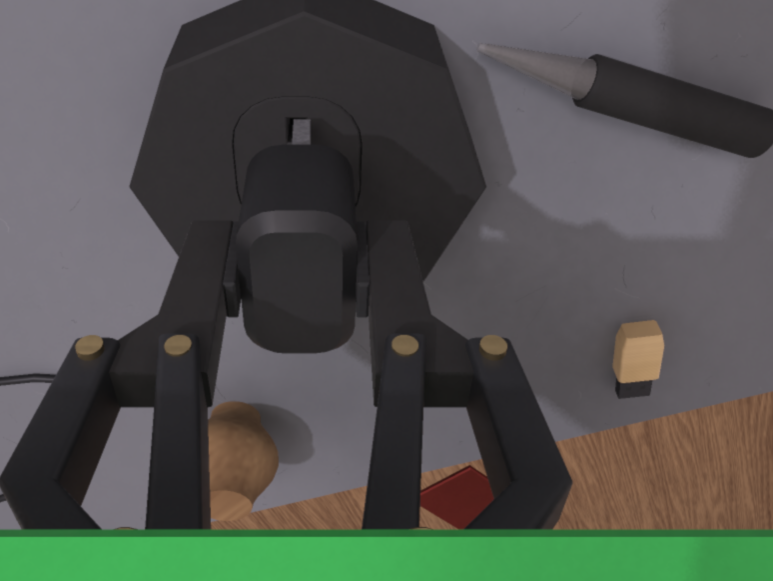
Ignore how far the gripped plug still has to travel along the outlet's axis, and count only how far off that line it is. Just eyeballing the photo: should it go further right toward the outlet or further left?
It should go further left.

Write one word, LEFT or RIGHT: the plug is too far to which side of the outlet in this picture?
RIGHT

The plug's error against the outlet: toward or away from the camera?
Toward
